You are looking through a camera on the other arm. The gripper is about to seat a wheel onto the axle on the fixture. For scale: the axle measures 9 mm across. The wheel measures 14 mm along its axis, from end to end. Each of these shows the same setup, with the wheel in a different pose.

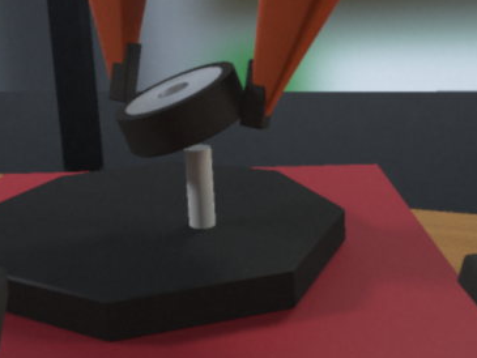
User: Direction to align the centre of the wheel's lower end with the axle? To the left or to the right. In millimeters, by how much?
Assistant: 2.3 mm right
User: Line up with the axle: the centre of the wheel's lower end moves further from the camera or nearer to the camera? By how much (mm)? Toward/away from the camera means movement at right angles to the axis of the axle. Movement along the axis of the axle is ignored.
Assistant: 0.8 mm nearer
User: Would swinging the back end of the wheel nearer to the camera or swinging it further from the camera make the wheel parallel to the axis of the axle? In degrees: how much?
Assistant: 6° further
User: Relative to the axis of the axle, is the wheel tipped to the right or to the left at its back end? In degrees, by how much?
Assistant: 19° left
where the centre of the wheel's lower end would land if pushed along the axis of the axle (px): (190, 147)
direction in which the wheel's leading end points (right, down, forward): [0.41, 0.89, 0.21]

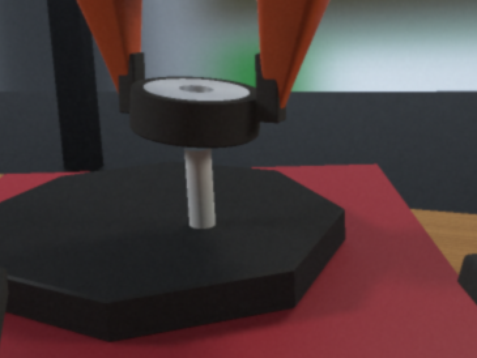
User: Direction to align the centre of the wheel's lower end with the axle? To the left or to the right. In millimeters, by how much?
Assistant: 1.0 mm right
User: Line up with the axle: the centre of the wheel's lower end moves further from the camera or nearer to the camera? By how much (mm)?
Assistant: 1.7 mm further
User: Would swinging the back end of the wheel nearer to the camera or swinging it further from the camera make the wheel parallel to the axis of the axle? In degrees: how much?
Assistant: 3° further
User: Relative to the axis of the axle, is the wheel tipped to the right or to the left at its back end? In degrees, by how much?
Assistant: 7° right
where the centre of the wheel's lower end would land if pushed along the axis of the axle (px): (194, 149)
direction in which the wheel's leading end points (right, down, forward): [-0.03, 0.97, 0.23]

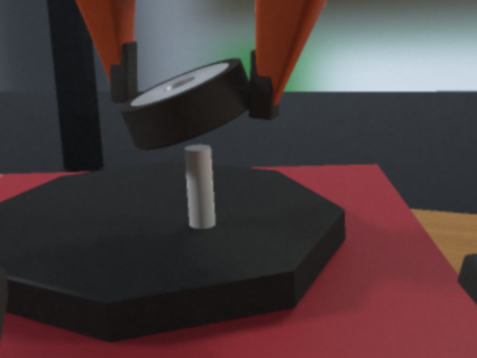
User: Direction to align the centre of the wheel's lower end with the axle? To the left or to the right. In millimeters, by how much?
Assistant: 0.3 mm right
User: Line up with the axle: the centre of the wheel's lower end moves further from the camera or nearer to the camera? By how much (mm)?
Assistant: 1.7 mm further
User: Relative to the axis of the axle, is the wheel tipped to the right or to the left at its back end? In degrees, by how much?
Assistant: 18° left
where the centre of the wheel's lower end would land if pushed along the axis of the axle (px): (196, 149)
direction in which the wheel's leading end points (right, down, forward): [0.39, 0.91, 0.14]

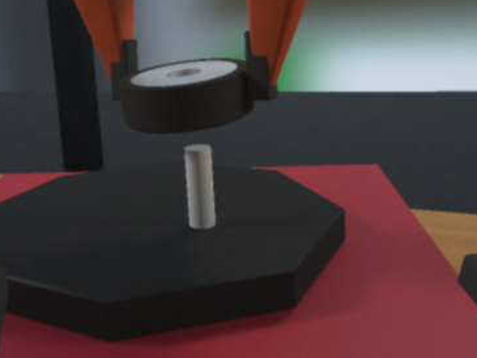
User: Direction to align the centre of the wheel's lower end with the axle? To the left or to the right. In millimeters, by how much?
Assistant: 2.1 mm right
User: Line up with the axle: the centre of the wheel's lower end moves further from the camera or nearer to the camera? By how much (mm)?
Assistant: 3.4 mm further
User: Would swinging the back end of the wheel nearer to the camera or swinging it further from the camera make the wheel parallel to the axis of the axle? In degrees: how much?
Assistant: 4° further
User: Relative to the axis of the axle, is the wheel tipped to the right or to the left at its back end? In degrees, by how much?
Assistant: 4° left
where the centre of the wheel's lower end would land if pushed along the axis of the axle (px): (191, 150)
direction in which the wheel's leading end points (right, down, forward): [0.15, 0.96, 0.23]

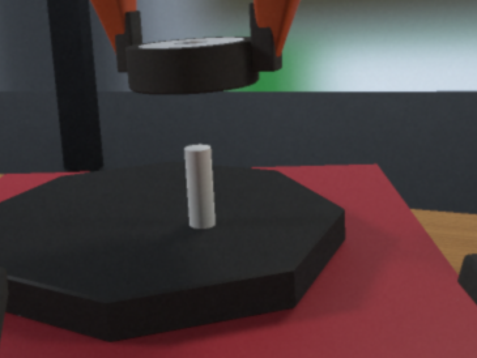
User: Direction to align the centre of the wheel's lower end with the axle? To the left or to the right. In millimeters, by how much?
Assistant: 0.0 mm
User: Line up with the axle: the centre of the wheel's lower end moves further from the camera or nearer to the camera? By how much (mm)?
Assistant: 0.0 mm
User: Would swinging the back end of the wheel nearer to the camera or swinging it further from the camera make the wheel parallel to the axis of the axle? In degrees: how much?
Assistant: 0°
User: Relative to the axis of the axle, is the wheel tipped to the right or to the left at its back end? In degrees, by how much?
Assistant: 0°
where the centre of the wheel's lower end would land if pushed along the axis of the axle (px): (197, 147)
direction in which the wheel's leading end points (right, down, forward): [0.08, 0.98, 0.16]

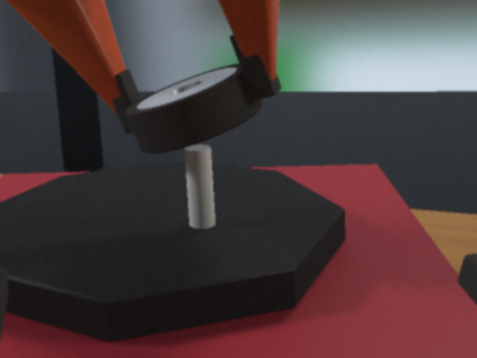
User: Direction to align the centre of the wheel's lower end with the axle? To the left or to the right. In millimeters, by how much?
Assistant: 1.7 mm left
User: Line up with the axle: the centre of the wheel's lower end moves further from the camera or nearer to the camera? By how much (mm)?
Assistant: 4.1 mm further
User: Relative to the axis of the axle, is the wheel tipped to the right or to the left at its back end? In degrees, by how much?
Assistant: 17° left
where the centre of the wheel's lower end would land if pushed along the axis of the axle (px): (202, 150)
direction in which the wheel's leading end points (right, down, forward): [0.37, 0.92, 0.14]
